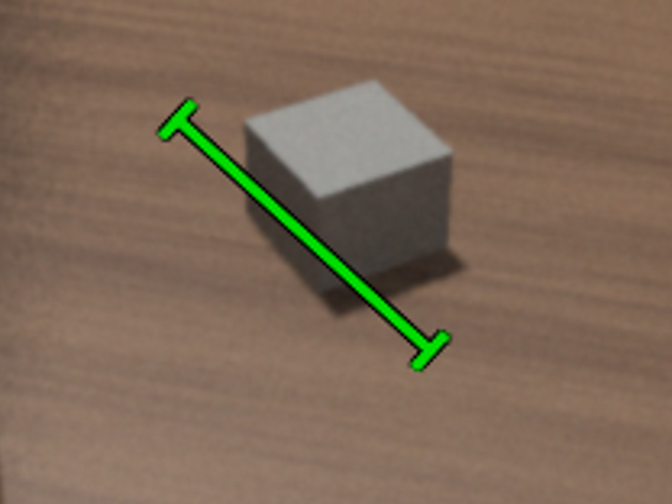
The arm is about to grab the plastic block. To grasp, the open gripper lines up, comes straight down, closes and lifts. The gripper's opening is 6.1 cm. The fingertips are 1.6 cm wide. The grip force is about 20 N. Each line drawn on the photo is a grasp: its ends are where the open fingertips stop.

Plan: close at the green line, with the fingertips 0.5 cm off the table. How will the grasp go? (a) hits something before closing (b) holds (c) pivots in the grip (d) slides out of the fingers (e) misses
b
